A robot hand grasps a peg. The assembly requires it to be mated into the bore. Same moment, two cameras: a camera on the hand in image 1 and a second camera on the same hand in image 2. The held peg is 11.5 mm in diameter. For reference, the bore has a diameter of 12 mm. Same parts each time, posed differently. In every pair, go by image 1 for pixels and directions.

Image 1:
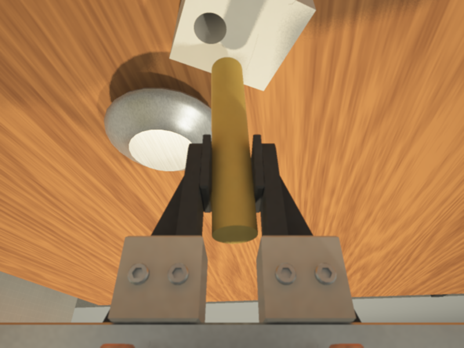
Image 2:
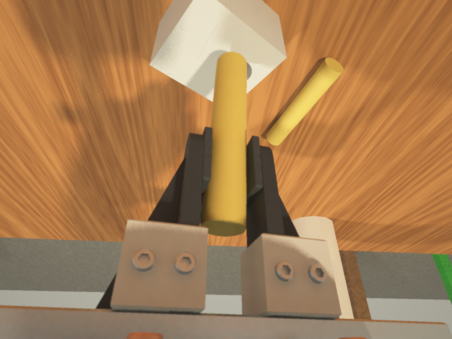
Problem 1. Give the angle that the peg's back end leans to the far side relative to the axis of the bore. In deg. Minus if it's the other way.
-1.1

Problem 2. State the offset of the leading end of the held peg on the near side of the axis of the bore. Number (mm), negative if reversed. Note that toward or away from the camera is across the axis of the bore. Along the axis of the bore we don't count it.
-9

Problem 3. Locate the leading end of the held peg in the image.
(226, 70)

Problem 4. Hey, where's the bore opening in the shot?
(210, 29)

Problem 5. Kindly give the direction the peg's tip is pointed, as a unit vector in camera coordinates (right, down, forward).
[-0.04, -0.82, 0.57]

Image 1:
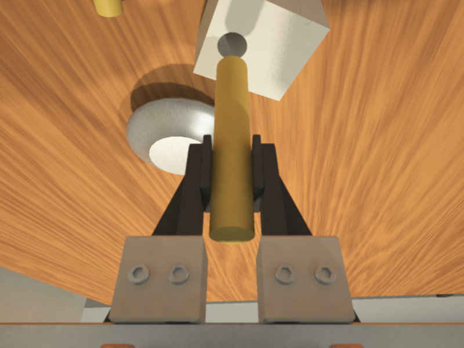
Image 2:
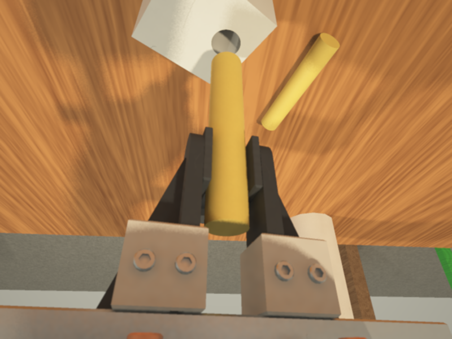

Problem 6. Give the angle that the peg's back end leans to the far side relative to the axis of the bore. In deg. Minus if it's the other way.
0.1

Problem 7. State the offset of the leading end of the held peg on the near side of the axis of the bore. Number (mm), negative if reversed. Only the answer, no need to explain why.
0

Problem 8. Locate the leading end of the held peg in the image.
(231, 69)

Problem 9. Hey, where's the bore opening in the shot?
(232, 46)

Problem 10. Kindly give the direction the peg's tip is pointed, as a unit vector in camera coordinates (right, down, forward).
[0.00, -0.83, 0.56]

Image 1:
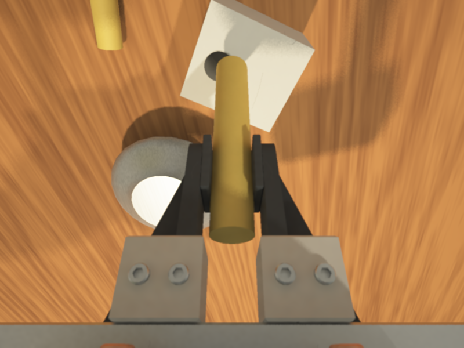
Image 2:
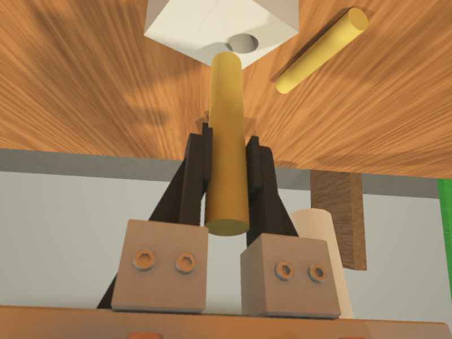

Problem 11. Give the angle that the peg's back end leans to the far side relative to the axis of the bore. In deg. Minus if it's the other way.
19.5

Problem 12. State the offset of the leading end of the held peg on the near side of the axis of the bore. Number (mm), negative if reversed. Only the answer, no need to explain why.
3

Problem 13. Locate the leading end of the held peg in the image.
(232, 69)

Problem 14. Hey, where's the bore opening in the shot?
(219, 66)

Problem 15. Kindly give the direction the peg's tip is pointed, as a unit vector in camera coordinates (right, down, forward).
[0.00, -0.83, 0.56]
